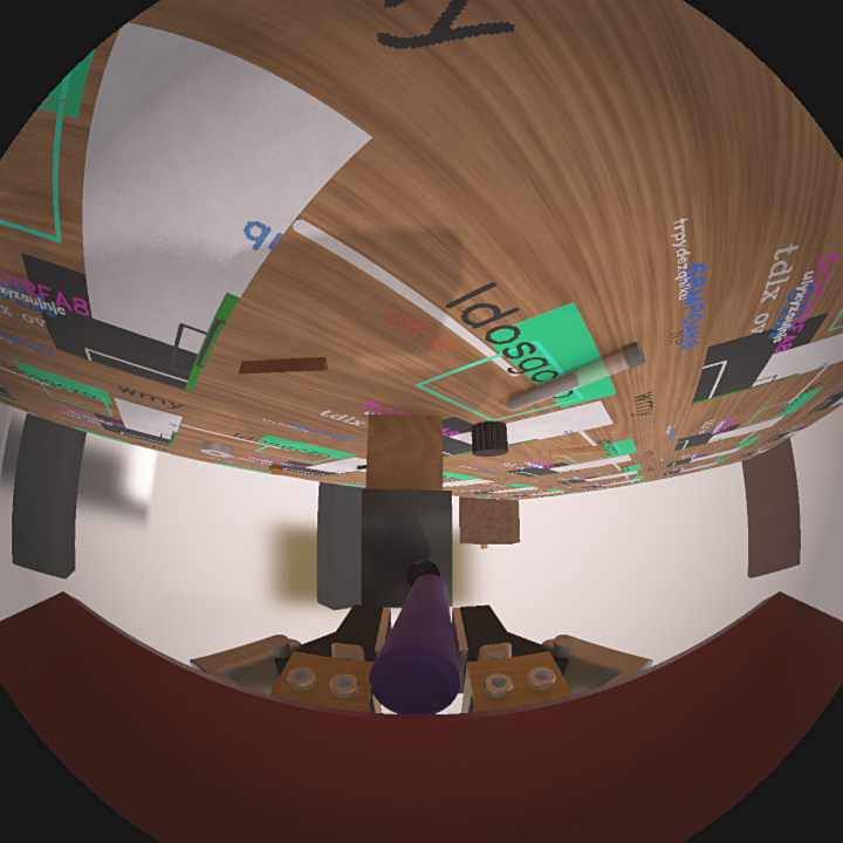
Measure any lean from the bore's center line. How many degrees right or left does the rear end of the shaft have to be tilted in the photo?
9° right.
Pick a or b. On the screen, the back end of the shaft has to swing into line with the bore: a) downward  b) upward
a
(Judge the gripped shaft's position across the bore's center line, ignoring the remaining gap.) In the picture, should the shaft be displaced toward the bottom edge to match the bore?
No
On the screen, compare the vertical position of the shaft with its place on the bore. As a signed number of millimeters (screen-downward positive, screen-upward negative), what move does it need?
-1.9 mm
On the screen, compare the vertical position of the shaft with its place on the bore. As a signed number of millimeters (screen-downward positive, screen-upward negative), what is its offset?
+1.9 mm
